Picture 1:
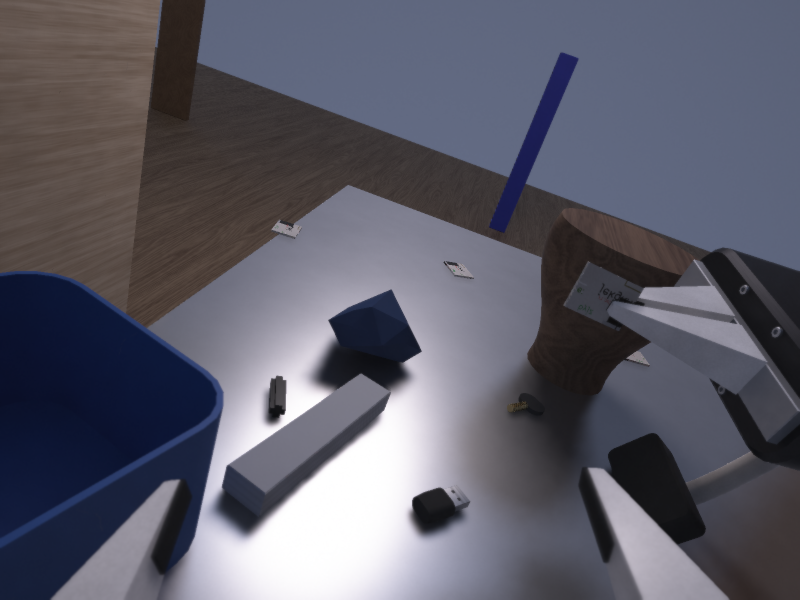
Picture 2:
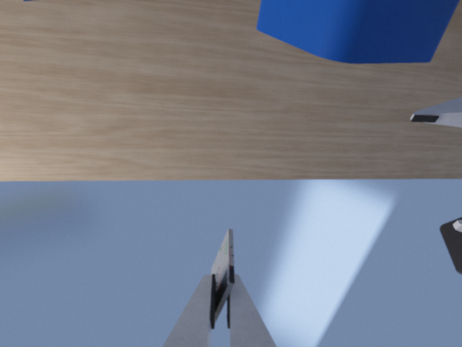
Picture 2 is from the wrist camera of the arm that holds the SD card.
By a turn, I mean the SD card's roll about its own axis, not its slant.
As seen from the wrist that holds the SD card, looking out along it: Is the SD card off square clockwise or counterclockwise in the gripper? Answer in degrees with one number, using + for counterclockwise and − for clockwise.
-22
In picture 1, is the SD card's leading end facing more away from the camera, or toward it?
Toward
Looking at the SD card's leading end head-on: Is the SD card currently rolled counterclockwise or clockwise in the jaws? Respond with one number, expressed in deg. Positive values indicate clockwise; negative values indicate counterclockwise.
-22
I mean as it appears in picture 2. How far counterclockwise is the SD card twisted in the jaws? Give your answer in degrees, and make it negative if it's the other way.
-22
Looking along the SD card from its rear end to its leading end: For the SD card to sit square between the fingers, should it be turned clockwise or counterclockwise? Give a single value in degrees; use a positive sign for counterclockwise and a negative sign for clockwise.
22
